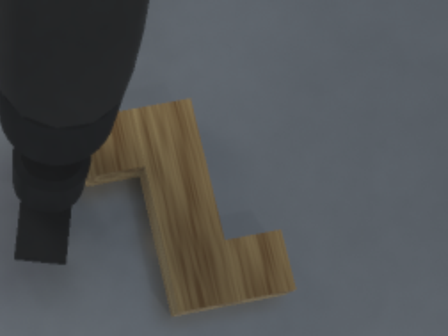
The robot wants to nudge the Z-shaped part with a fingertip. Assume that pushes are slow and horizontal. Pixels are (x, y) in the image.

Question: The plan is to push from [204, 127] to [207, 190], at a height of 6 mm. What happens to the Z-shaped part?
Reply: It slides along with almost no turn.
